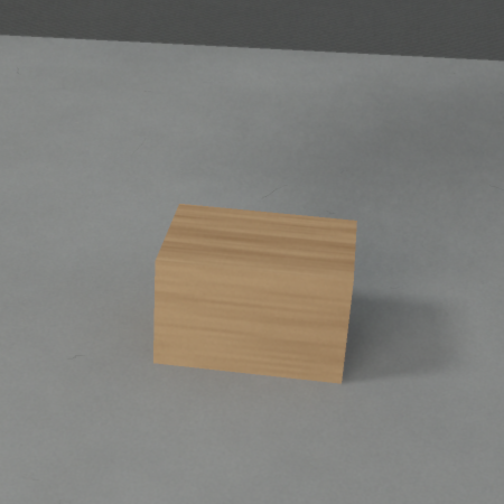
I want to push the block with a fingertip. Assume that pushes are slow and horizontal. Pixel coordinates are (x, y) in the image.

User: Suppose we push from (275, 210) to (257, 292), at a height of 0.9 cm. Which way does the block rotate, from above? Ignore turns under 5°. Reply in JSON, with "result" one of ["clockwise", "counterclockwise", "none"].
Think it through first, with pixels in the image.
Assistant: In the image, it goes mostly down.
The center of mass is at (257, 290). Projected to the push's height, it's at (256, 303).
The push's line passes through the center of mass.
Pushing down, through the center of mass, slides it with almost no turn.
Answer: {"result": "none"}
